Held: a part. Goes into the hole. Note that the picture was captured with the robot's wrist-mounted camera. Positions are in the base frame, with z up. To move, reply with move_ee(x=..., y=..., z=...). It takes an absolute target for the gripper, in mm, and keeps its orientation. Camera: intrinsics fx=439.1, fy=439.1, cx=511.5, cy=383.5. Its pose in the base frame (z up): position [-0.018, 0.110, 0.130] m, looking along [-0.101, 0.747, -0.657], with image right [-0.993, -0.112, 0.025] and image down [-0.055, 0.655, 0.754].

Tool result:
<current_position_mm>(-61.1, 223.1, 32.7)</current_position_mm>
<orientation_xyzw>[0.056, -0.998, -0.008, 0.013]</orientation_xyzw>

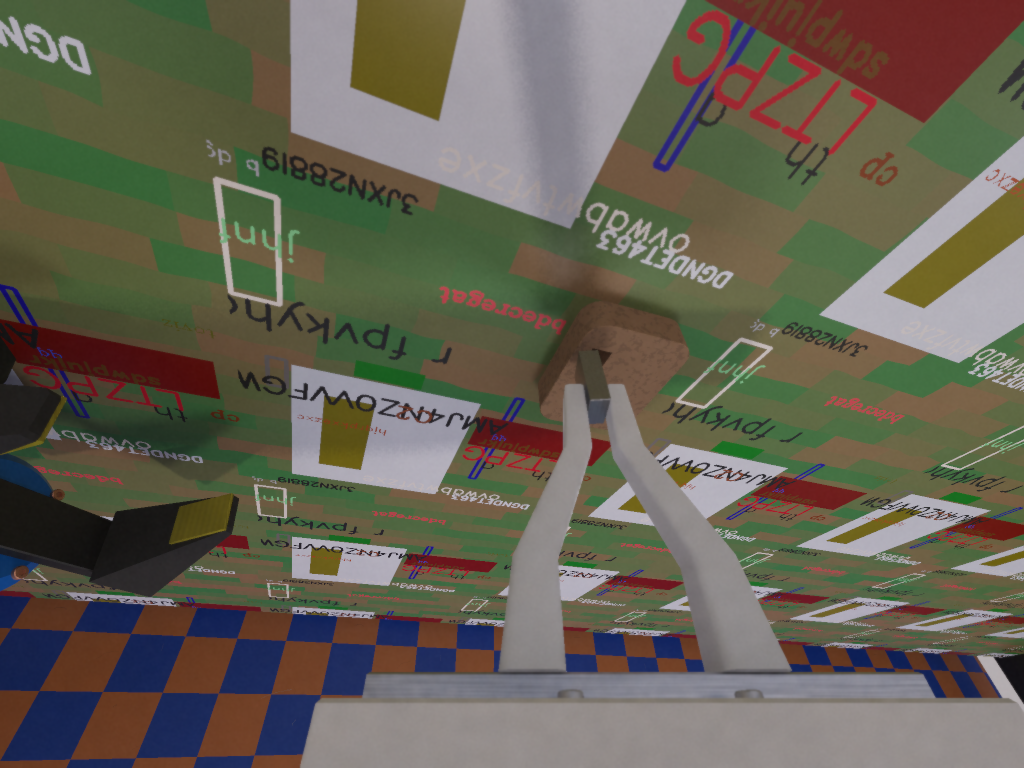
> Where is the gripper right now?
(-61.1, 223.1, 32.7)
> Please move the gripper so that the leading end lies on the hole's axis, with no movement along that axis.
move_ee(x=-66.1, y=228.6, z=32.7)
